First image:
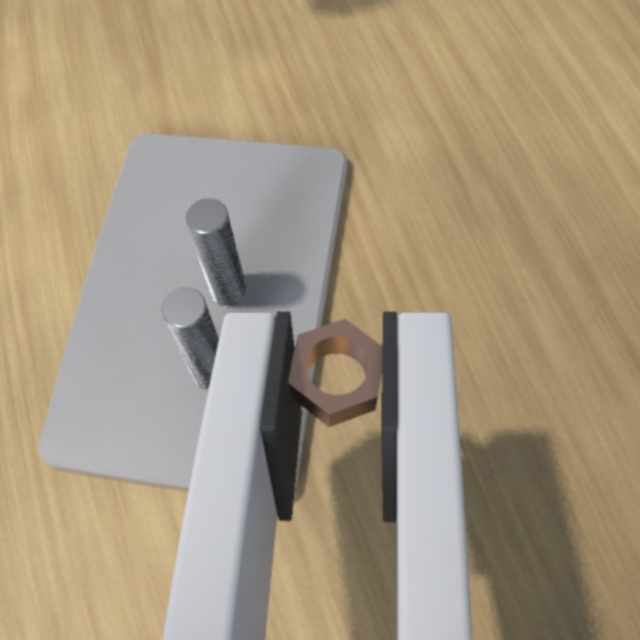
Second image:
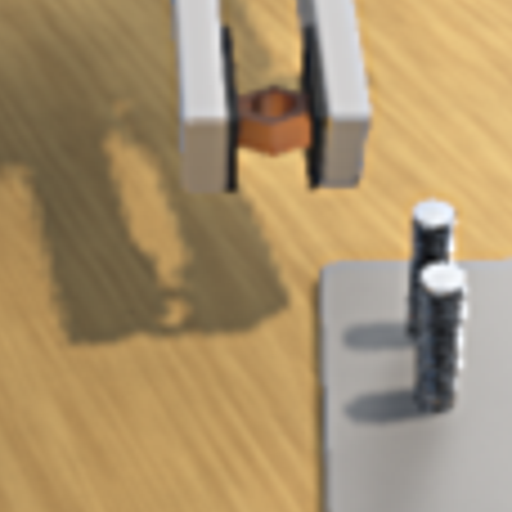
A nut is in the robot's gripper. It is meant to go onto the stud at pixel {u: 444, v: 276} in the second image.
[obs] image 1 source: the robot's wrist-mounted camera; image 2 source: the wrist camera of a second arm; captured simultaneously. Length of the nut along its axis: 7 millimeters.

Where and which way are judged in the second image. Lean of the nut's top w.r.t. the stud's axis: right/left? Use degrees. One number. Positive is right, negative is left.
-3

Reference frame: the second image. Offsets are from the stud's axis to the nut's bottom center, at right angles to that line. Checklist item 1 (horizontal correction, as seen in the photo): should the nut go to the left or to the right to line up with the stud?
Right

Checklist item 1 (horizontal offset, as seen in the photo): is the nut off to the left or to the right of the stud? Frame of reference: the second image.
Left

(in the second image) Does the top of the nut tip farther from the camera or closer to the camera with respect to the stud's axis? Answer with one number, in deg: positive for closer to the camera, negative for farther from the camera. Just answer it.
-2

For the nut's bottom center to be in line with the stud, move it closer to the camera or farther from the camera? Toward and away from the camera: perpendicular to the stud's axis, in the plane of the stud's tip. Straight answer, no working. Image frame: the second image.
Closer

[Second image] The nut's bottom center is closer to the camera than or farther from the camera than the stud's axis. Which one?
Farther

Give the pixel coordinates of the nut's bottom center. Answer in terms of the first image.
(336, 381)

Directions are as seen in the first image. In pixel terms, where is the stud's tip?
(206, 214)

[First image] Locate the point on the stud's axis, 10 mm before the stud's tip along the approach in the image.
(197, 182)

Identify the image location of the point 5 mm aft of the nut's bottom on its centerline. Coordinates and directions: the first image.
(337, 369)

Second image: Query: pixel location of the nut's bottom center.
(275, 137)

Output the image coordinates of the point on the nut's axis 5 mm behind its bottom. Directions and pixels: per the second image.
(273, 113)

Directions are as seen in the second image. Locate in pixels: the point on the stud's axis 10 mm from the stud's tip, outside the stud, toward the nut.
(447, 229)

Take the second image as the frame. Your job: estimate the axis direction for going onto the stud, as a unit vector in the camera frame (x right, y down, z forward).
[-0.05, 0.79, 0.61]

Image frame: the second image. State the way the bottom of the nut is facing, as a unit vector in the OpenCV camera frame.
[0.00, 0.81, 0.58]

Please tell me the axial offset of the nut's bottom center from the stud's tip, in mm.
8

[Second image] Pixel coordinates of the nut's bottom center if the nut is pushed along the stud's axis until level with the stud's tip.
(276, 172)

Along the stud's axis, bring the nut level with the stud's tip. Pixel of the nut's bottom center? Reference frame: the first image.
(338, 399)
